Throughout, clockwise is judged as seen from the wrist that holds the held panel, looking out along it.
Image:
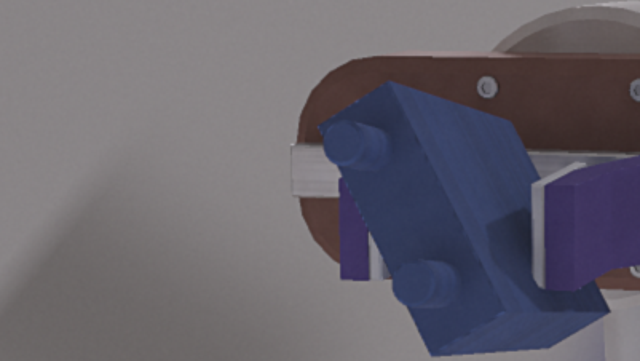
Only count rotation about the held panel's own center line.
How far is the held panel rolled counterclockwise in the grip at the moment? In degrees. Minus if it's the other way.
-32
